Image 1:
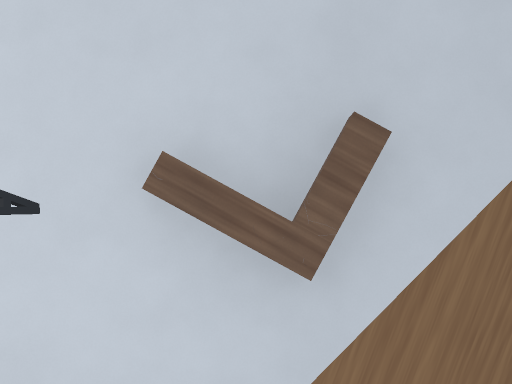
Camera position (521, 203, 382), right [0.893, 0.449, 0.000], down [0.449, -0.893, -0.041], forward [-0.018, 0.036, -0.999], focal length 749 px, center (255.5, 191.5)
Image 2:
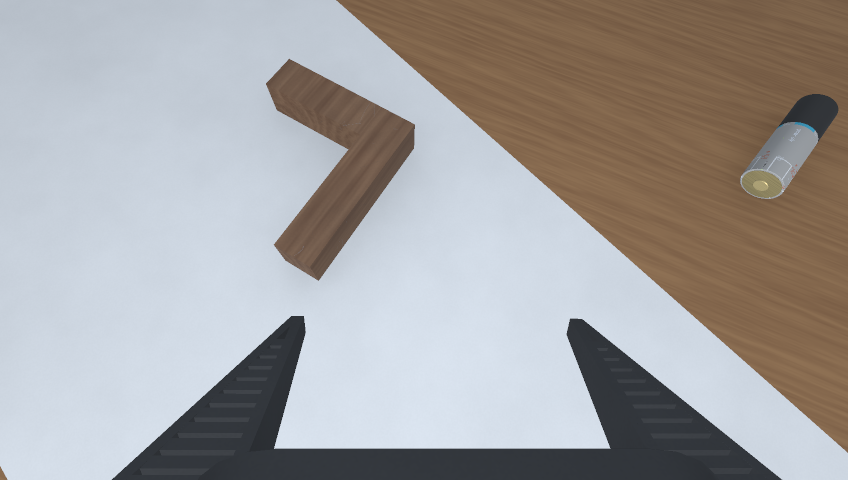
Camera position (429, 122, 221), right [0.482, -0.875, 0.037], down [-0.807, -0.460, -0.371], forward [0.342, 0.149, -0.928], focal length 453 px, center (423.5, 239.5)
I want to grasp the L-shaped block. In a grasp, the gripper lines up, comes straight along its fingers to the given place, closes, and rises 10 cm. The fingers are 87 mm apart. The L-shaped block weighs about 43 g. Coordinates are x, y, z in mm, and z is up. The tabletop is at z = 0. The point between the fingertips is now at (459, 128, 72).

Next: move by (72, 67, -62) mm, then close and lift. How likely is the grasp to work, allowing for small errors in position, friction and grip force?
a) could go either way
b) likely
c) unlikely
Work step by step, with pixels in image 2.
Open fingertips: (301, 168) and (464, 171)
Their height above the table: 10 mm
Way in: clear.
The fingers overlap it by 23 mm from their tips.
Width at the pads: 29 mm
Once gripped, the pads press on it head-on.
Weight: about 43 g
Center of mass: (341, 157)
The pads can hold that.
Answer: b
